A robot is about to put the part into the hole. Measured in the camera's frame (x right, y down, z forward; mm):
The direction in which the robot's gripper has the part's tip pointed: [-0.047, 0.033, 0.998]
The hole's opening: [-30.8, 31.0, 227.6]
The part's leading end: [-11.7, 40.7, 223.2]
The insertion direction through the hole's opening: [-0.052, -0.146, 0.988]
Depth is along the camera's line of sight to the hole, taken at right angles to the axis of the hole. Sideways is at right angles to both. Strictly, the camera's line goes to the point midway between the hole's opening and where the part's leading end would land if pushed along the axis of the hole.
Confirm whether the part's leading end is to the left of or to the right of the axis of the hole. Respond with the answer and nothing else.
right
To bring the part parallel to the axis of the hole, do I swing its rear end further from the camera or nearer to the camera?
further
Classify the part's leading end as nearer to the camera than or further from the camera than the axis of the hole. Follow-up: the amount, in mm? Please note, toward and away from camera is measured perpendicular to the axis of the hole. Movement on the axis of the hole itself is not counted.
further, 6 mm
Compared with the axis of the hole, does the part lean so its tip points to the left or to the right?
right
